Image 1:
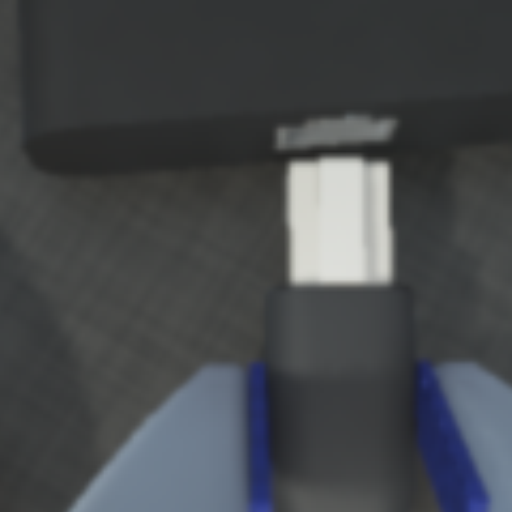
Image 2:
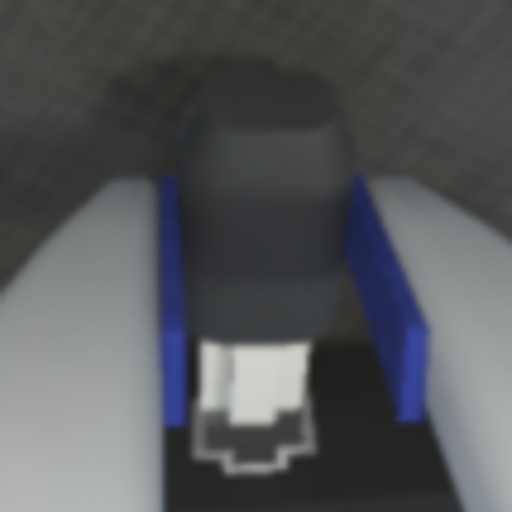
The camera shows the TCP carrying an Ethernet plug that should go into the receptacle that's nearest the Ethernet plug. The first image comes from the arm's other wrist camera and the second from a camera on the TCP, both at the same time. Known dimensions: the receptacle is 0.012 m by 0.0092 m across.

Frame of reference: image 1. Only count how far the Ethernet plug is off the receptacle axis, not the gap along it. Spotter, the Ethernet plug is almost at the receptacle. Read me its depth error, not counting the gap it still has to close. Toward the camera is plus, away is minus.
-3 mm
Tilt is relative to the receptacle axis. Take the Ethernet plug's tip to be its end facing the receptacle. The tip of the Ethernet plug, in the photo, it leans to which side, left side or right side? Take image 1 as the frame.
right
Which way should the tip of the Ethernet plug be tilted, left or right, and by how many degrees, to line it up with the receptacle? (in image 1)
Left, 5 degrees
